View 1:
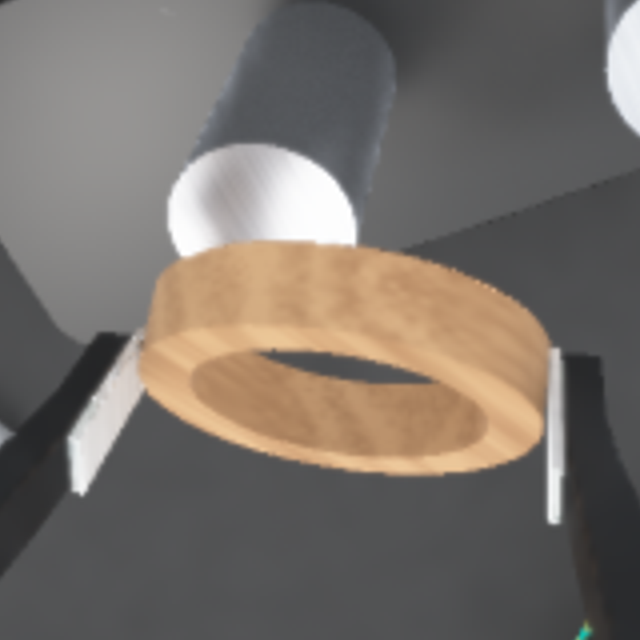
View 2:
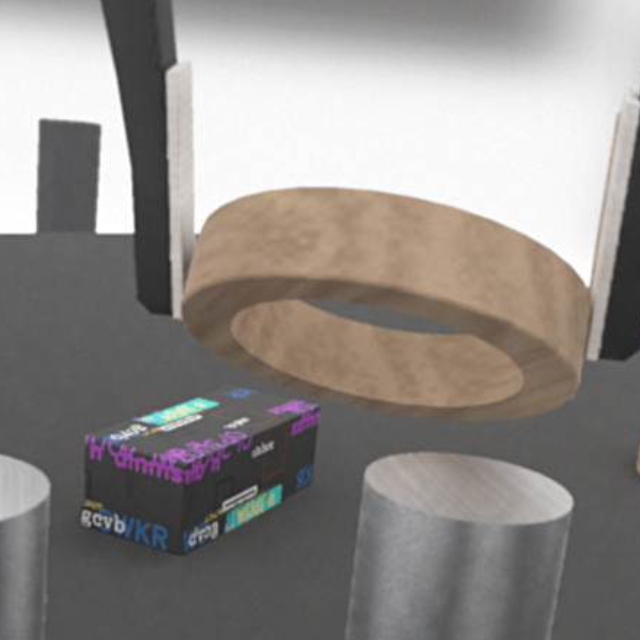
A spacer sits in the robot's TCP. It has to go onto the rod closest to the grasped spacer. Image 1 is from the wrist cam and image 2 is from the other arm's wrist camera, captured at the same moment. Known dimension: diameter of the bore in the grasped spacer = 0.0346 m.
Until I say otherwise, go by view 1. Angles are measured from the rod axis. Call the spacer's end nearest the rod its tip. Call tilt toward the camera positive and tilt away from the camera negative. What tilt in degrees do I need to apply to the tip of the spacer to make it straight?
-30°
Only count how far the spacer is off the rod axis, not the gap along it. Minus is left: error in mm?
14 mm
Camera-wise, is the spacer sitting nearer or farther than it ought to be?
farther
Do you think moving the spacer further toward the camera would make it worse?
No
